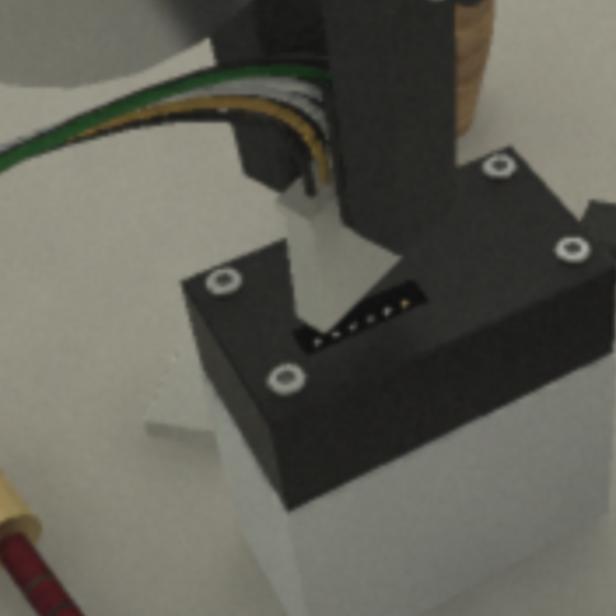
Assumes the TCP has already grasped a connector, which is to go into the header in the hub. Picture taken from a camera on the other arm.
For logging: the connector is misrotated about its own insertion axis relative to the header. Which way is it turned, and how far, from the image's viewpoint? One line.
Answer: counterclockwise 23 degrees
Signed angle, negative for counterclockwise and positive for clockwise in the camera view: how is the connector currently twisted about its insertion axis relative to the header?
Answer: -23°
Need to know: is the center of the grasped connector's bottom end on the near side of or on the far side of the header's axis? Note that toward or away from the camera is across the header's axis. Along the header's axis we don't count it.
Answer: Near side
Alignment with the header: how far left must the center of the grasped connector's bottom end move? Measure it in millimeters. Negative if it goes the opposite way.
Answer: 0
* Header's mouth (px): (361, 316)
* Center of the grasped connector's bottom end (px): (357, 279)
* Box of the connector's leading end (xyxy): [295, 228, 415, 334]
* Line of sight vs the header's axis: 42°
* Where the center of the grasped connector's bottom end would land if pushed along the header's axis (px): (363, 329)
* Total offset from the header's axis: 3 mm
